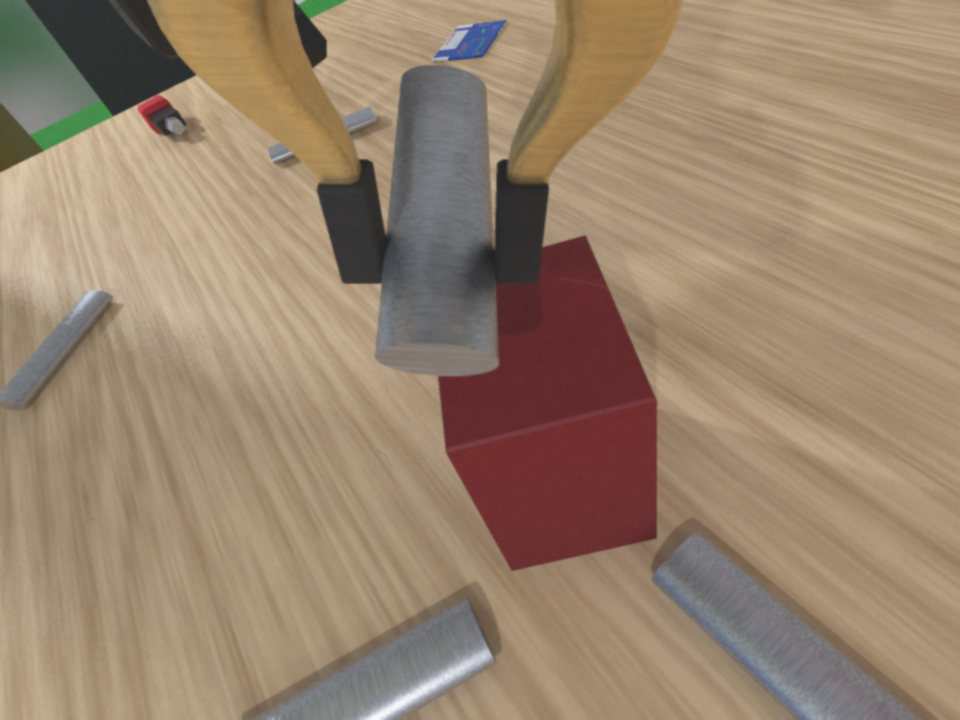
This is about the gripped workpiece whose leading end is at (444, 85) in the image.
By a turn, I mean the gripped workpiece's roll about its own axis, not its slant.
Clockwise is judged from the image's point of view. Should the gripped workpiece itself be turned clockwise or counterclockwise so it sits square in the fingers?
Counterclockwise
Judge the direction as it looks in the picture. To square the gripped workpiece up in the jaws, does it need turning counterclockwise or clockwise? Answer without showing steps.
Counterclockwise
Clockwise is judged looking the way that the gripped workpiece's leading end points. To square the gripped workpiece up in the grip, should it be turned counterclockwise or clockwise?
Counterclockwise
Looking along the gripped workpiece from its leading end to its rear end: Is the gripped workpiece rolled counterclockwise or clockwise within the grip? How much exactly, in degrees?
Counterclockwise, 9 deg
